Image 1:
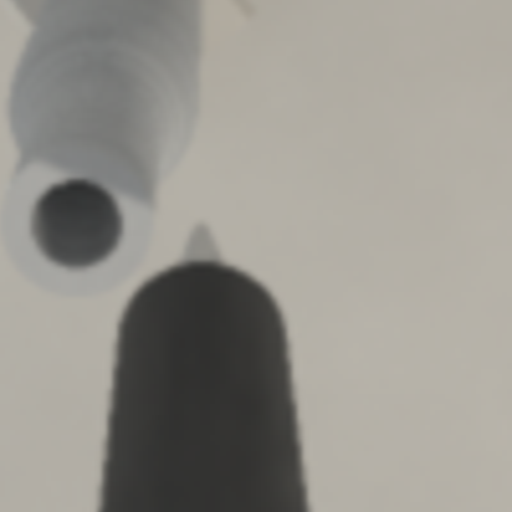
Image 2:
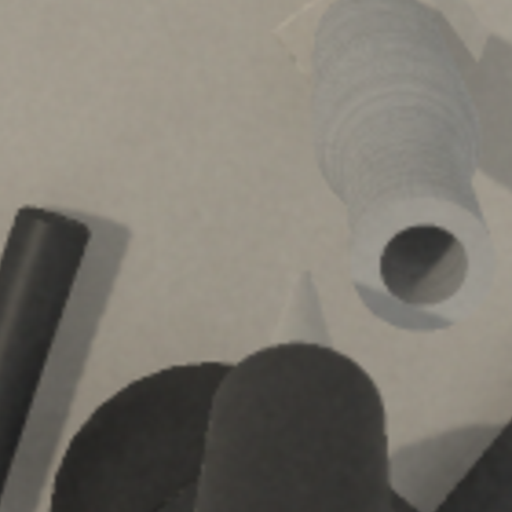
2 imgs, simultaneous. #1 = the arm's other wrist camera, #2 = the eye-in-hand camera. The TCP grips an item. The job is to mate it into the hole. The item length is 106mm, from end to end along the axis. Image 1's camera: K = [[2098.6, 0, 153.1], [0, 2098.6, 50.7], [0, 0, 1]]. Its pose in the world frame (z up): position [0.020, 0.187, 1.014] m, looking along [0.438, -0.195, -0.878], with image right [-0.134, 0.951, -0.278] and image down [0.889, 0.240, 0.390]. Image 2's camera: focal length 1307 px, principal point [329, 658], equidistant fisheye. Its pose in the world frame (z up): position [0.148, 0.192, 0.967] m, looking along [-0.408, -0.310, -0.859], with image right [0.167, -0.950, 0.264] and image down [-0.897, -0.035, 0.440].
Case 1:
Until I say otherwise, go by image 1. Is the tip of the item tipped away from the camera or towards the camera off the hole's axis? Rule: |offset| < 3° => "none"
none
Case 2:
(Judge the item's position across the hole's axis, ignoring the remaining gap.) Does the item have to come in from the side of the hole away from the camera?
No
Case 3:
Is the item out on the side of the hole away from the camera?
No
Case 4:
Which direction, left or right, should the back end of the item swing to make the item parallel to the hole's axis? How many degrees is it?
left, 1°
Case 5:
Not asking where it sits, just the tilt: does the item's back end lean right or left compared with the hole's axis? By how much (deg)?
right, 1°
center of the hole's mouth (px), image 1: [76, 224]
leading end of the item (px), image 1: [201, 231]
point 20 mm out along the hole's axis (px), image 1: [62, 286]
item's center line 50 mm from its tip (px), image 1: [202, 420]
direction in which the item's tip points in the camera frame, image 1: [0.02, -0.21, 0.98]
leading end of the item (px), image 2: [304, 278]
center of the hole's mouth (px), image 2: [423, 265]
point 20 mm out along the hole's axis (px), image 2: [439, 341]
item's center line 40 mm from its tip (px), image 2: [295, 465]
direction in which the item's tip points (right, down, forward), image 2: [0.00, -0.62, 0.78]
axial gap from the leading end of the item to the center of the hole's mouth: 3.5 mm
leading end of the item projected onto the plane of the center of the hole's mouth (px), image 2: [305, 266]
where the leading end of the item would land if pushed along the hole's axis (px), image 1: [201, 220]
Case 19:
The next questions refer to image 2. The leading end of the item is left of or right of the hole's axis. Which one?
left
